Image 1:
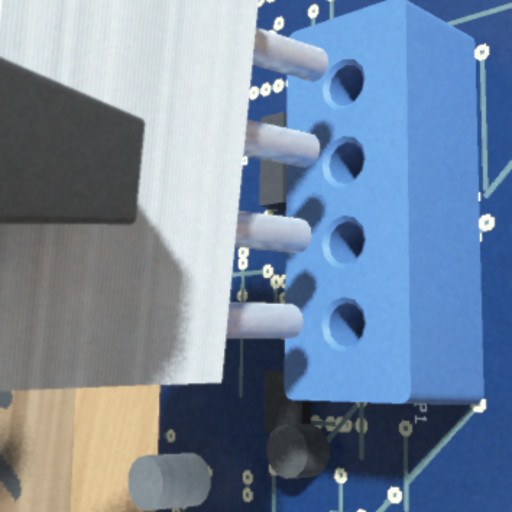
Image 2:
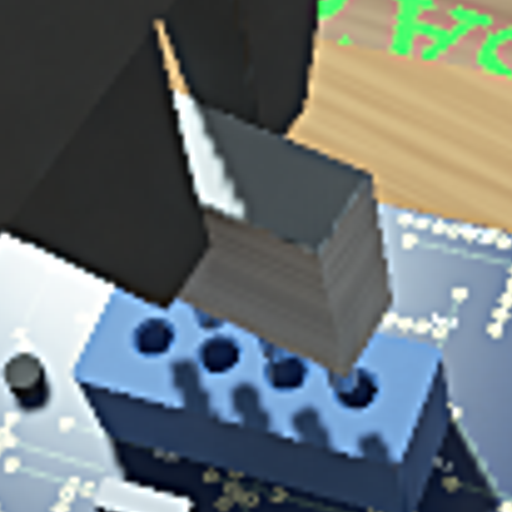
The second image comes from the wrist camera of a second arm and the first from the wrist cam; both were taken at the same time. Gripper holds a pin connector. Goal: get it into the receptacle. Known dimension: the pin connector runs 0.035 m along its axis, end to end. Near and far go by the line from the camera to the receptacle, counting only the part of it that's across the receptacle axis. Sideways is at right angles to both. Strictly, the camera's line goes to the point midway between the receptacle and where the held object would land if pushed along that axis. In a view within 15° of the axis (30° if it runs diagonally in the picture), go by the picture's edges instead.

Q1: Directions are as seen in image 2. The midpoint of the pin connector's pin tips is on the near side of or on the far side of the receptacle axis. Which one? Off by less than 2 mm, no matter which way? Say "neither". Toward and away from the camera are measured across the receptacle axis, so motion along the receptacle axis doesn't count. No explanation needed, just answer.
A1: neither

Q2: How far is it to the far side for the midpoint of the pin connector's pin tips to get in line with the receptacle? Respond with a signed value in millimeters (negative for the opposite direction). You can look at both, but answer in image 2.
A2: 0.2

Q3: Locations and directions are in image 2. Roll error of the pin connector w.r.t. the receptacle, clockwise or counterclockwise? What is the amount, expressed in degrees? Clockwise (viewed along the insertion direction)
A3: 9 deg clockwise

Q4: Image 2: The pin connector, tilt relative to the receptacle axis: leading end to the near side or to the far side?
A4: Far side

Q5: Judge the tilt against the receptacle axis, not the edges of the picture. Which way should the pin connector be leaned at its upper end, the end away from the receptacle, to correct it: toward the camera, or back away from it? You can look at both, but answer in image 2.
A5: Back away from it
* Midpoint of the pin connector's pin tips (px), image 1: [302, 193]
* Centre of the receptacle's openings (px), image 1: [343, 201]
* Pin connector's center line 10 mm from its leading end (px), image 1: [224, 180]
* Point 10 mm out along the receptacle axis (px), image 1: [276, 183]
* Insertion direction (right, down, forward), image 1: [0.72, 0.13, 0.68]
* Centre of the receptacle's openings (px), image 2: [252, 363]
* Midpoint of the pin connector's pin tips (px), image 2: [243, 333]
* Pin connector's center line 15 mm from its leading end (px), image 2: [219, 260]
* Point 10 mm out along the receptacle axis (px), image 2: [234, 313]
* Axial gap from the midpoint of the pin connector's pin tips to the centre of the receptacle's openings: 6.3 mm
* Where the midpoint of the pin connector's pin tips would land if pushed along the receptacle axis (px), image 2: [255, 363]
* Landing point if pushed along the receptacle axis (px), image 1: [343, 204]
